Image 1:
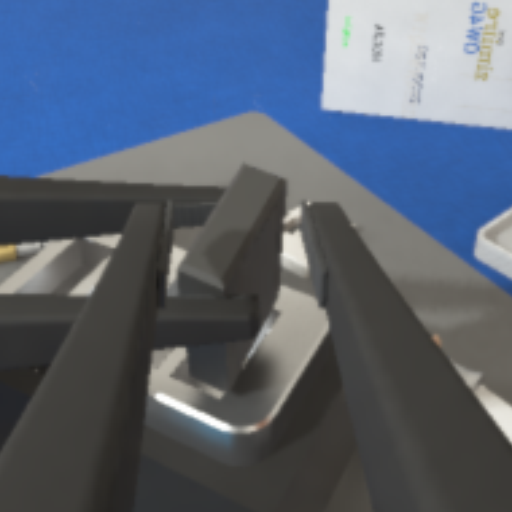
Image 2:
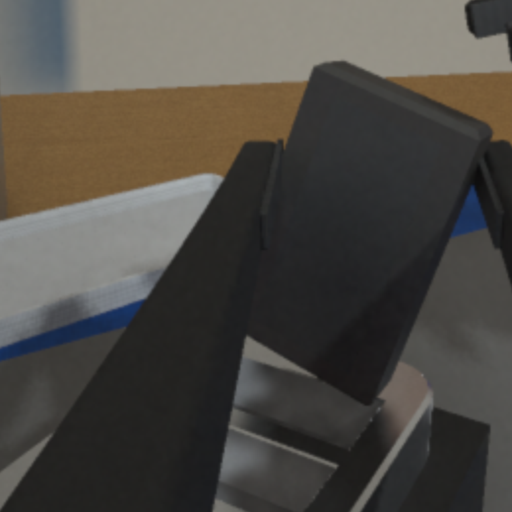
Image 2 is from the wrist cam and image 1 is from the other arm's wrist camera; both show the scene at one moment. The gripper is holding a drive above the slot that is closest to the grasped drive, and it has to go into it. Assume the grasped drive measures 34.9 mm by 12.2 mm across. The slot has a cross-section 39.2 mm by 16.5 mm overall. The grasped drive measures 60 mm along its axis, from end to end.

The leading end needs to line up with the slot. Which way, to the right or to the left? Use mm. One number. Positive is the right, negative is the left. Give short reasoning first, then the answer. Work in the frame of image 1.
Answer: Leading end at [236, 336], slot at [228, 342]
Gap along the axis ≈ 7.4 mm
Pushed straight in, it lands at [236, 354]
Its miss has a component of 7.7 px to the right
Scale that way ≈ 3.29 px/mm
Offset = 7.7 / 3.29 = 2.3 mm
Answer: -2.3
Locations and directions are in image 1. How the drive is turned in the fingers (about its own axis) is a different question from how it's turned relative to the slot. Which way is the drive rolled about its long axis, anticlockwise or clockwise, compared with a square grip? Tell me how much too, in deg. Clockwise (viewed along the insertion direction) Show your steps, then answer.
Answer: Across its leading end, its midline runs from [221, 330] to [250, 343]
Square in the fingers, that would run from [220, 335] to [251, 337]
So it's rolled about 23° clockwise
Answer: Clockwise, 23 degrees
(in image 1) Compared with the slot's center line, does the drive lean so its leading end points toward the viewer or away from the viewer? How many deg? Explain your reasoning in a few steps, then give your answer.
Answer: If it were straight, the drive would be seen about 44° from end-on
It's seen about 27° from end-on
Its back end leans 44 - 27 = 17° toward the viewer, so its leading end points away from the viewer
Answer: Away, 17 degrees
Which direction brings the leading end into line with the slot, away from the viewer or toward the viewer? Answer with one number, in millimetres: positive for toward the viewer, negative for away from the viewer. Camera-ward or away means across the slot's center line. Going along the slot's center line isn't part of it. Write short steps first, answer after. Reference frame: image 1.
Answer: Image 1: leading end at [236, 336], slot at [228, 342]
Image 2: leading end at [305, 355], slot at [281, 394]
Let g be the gap along the axis, d the offset away from image 1's camera, and s the offset to the right in image 1
s ≈ 2.3 mm
In image 1 it looks 1.7 mm out along the axis: 0.7 g + 0.72 d - 0.01 s = 1.7
In image 2 it looks 4.8 mm across the axis (right is positive): -1.0 d + 0.01 s = 4.8
Solving: g = 7.4 mm, d = -4.8 mm
Answer: -4.8
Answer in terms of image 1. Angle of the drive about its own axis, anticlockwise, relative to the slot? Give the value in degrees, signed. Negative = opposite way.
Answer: 3
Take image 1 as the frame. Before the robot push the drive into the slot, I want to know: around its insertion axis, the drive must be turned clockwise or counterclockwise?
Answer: Clockwise
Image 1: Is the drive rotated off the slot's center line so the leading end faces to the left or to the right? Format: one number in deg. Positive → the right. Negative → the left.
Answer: 0
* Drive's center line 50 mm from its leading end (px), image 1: [234, 241]
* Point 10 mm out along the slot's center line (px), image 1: [228, 318]
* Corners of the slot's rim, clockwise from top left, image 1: [235, 295], [280, 312], [219, 397], [170, 375]
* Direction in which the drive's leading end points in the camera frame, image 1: [0.03, 0.64, 0.77]
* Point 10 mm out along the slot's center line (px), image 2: [282, 351]
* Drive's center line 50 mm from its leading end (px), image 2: [388, 138]
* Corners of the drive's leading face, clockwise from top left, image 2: [230, 326], [252, 311], [380, 385], [364, 405]
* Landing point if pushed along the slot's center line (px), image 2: [304, 387]
